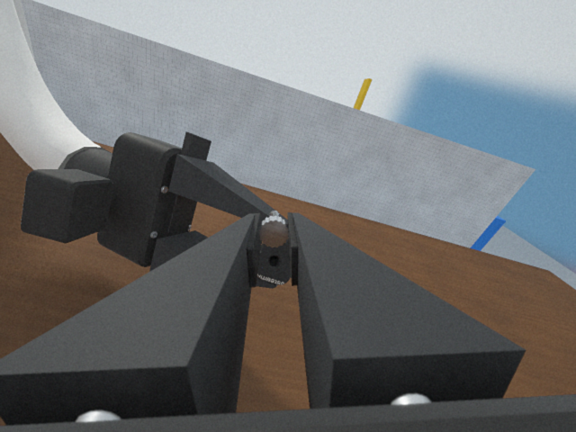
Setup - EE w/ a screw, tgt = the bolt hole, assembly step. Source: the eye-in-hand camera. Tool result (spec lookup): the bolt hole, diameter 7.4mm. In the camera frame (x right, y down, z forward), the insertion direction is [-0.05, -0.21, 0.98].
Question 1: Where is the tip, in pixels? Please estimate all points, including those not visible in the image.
(274, 215)

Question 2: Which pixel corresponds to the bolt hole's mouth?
(273, 261)

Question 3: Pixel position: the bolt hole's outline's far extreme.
(273, 267)

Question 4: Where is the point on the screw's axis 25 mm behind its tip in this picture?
(273, 233)

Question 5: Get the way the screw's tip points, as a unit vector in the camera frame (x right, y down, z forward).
[-0.04, -0.36, 0.93]

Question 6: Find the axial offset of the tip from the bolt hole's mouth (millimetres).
6.6 mm

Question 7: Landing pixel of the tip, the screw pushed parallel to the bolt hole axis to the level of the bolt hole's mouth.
(274, 212)

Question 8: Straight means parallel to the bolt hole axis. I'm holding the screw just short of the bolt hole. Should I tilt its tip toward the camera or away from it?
Away from the camera.

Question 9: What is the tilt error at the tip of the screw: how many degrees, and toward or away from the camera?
8° toward the camera

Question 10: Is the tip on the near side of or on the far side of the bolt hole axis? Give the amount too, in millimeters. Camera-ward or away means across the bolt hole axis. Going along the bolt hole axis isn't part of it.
Near side, 31.5 mm

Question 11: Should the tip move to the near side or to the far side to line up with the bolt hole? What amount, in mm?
Far side, 31.5 mm
